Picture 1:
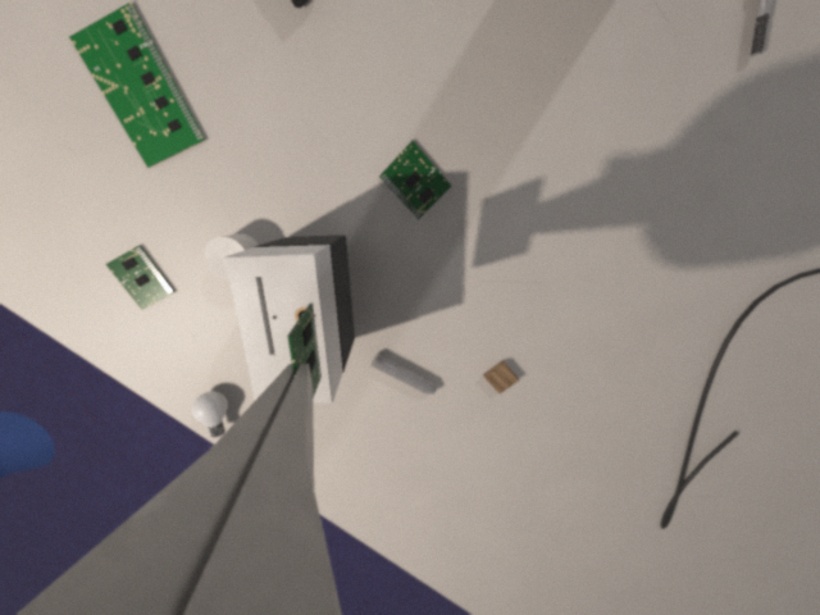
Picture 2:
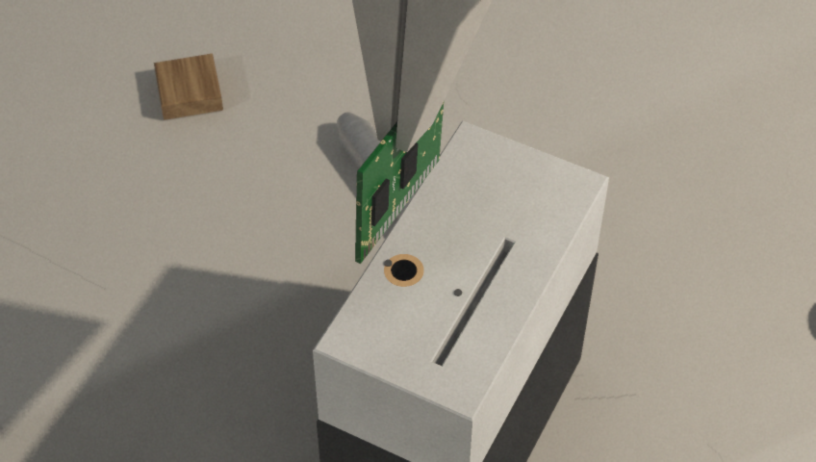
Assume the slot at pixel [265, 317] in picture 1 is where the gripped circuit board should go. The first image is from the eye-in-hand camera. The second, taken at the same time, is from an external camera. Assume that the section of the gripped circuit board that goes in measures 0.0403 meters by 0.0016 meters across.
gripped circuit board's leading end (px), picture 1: [316, 341]
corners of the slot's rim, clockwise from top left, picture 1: [255, 277], [261, 277], [275, 354], [270, 354]
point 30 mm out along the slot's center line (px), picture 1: [237, 342]
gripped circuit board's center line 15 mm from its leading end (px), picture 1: [307, 358]
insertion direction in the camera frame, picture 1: [0.00, -0.33, 0.94]
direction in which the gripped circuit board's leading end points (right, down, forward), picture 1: [0.00, -0.40, 0.91]
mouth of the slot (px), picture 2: [474, 299]
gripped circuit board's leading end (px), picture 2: [398, 210]
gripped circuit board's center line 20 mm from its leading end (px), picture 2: [401, 154]
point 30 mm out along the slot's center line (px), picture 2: [478, 226]
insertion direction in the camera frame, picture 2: [0.00, 0.60, 0.80]
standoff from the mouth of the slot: 9.0 mm
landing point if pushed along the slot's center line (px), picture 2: [398, 231]
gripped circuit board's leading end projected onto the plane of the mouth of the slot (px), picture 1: [320, 334]

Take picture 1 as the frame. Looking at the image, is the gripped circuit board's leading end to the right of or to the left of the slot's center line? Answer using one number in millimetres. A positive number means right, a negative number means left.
26.6

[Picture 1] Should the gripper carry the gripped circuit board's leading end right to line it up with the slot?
no

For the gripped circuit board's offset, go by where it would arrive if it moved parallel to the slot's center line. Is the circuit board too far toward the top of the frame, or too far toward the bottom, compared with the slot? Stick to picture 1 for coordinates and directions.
Too far toward the bottom

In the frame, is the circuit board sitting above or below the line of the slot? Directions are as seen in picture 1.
Below

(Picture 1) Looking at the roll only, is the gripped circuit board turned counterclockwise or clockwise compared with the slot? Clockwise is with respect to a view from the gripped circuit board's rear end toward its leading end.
clockwise

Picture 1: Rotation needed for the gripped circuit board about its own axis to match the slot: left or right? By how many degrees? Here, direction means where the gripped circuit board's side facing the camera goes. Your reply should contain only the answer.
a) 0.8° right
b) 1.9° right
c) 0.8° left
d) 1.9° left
d

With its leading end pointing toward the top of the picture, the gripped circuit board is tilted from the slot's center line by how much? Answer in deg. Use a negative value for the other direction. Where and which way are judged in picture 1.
4.7

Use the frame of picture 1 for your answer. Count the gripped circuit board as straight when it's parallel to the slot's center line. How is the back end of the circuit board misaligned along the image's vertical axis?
Tilted down
